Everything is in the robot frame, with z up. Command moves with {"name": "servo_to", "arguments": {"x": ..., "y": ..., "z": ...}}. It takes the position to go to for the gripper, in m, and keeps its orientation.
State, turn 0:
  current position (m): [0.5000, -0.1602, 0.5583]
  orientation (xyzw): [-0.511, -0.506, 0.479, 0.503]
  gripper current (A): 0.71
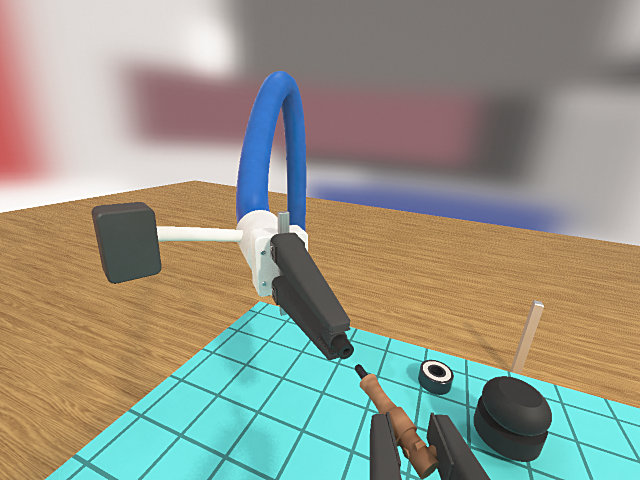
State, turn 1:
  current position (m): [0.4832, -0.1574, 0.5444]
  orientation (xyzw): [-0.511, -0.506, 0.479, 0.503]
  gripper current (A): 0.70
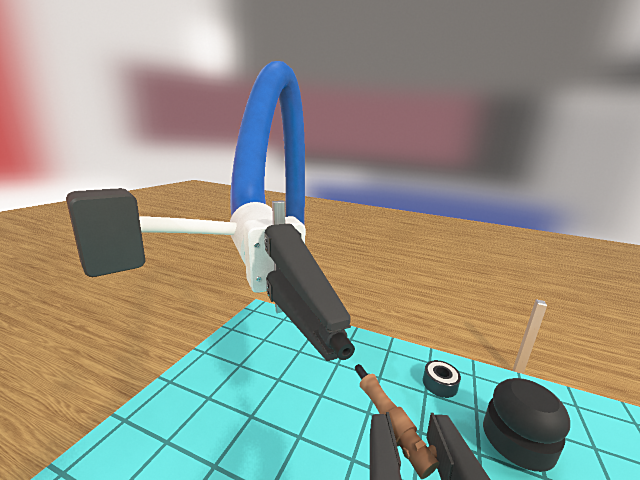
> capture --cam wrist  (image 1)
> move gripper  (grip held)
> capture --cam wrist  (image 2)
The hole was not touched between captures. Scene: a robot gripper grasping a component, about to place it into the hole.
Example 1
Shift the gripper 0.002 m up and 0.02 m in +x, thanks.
{"name": "servo_to", "arguments": {"x": 0.5032, "y": -0.1574, "z": 0.5464}}

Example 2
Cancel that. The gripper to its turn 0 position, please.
{"name": "servo_to", "arguments": {"x": 0.5000, "y": -0.1602, "z": 0.5583}}
